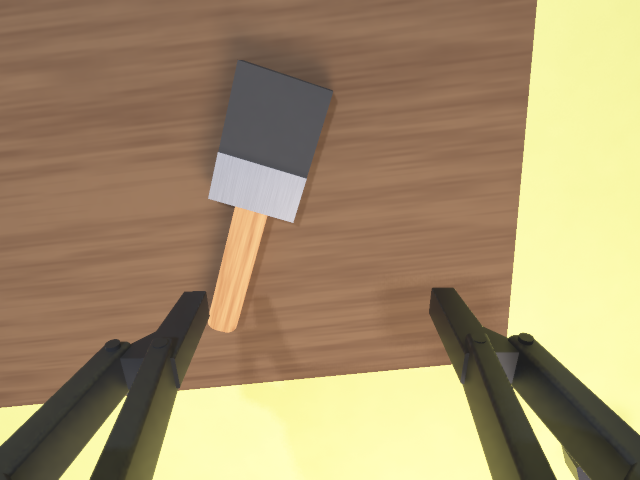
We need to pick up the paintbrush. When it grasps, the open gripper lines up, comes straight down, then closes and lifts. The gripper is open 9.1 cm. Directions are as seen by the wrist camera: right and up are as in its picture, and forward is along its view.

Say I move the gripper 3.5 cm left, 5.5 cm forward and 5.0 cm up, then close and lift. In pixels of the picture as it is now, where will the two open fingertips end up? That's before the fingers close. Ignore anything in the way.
[172, 196] and [339, 194]

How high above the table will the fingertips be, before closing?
0.7 cm

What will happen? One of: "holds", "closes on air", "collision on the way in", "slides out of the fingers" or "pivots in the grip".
holds
